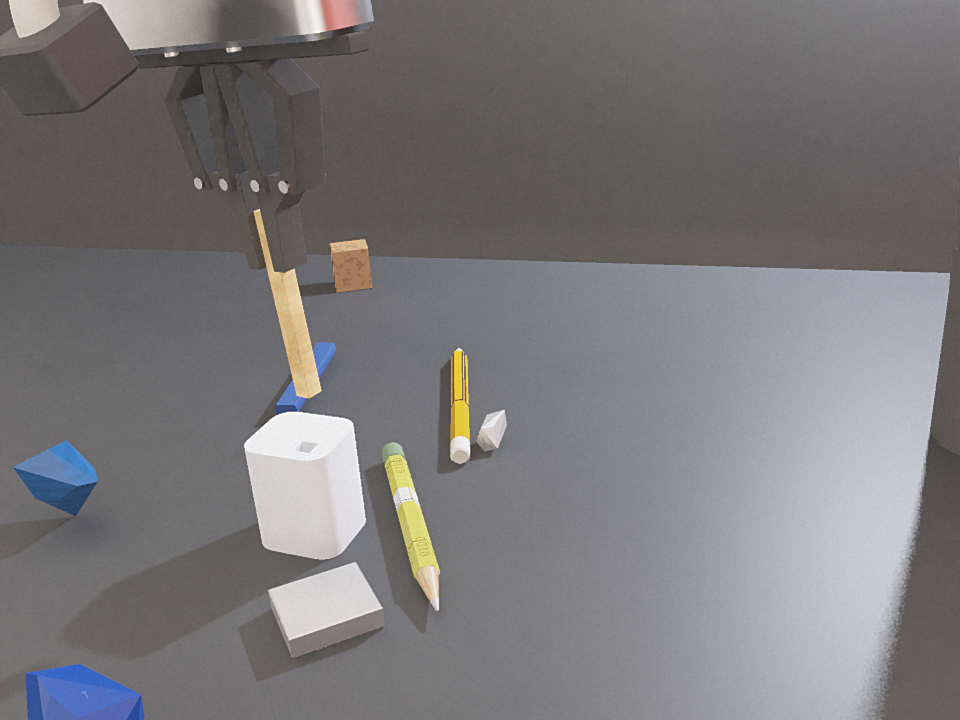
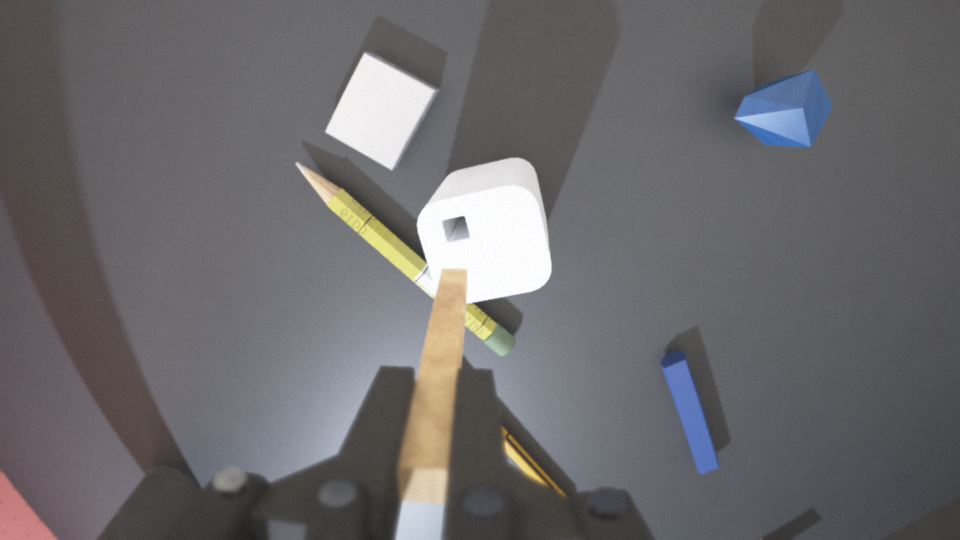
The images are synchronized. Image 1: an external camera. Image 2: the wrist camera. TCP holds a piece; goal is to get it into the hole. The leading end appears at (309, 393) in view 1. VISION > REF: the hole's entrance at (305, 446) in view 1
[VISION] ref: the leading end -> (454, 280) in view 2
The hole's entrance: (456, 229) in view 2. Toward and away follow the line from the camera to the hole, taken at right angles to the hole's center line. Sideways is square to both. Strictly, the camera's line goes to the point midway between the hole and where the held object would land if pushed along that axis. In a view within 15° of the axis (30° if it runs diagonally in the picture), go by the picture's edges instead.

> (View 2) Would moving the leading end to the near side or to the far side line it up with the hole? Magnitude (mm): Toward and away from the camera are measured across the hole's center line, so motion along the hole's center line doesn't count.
7.2 mm to the near side
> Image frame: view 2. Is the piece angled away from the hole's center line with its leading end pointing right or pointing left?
left
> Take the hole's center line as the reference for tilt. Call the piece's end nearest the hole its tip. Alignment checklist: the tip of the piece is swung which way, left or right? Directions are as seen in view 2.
left
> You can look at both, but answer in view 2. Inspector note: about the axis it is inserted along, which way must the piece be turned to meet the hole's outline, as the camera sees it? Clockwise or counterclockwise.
counterclockwise
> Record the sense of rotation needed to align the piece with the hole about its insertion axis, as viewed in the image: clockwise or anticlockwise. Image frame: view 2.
anticlockwise
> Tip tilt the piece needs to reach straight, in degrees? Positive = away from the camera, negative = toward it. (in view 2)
-2.6°
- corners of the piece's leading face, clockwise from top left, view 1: (296, 395), (309, 387), (321, 390), (309, 398)
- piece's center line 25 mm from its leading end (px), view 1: (296, 338)
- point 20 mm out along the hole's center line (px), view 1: (298, 404)
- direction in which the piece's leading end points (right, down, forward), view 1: [0.13, 0.91, 0.39]
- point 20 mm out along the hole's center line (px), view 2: (446, 251)
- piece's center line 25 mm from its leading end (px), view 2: (448, 320)
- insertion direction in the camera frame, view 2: [0.10, -0.37, 0.92]
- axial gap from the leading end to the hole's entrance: 20.9 mm
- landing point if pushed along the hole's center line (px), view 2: (463, 254)
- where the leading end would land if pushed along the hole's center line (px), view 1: (315, 436)
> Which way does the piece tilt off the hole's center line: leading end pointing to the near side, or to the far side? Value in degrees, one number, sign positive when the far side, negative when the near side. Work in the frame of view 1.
-2.7
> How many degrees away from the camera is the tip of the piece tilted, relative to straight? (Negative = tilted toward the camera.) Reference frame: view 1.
-2.7°
